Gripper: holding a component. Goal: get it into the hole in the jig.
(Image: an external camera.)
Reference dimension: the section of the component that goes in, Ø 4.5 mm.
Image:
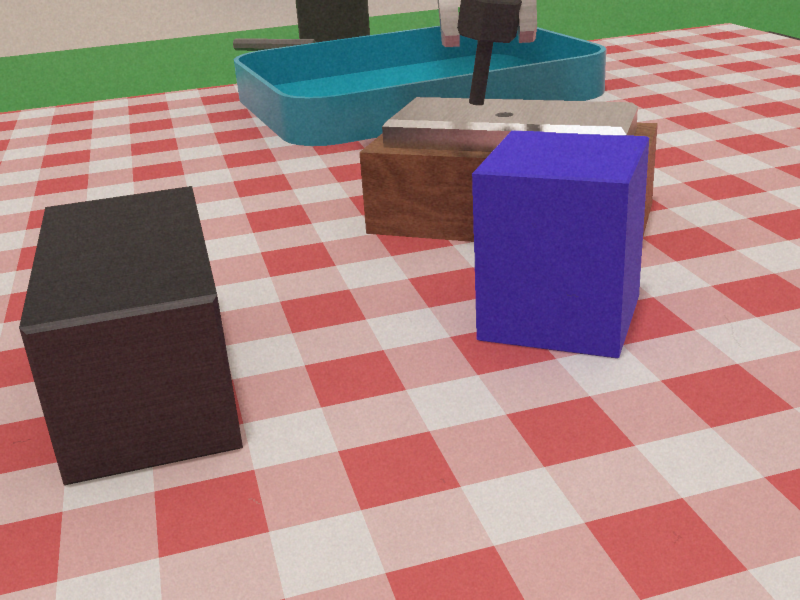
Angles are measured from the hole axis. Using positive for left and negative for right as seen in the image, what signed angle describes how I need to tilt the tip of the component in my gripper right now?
-9.8°

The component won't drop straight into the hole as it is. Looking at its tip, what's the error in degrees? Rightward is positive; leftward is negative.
-9.8°

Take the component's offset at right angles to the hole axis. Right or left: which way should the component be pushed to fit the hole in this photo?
It should be pushed to the right.

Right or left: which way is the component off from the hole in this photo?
It's off to the left.

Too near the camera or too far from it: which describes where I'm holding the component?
Too near the camera.

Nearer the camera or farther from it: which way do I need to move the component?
Farther from it.
